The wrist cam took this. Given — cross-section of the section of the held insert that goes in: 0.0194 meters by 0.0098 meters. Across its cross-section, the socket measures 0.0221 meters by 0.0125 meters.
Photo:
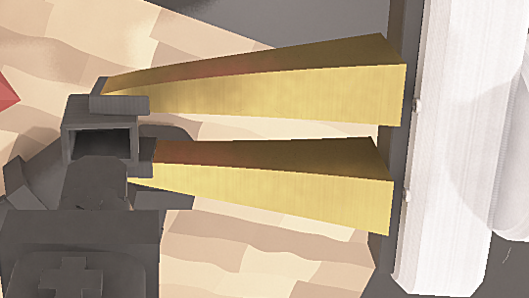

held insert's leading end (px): (100, 162)
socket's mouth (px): (99, 145)
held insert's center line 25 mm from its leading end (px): (93, 209)
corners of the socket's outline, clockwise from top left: (68, 131), (129, 129), (130, 160), (70, 161)
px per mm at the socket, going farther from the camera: 2.4
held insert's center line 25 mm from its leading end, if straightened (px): (95, 205)
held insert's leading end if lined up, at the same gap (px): (97, 160)
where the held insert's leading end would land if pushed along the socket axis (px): (101, 146)
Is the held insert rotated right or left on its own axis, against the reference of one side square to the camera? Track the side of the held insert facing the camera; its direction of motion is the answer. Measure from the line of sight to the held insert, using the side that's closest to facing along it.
left
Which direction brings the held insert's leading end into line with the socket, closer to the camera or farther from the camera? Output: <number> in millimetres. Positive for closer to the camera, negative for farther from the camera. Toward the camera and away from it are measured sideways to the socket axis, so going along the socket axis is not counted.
0
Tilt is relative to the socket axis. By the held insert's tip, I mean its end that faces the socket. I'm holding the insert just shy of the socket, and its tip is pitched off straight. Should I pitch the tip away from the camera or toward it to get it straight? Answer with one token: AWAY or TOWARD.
AWAY
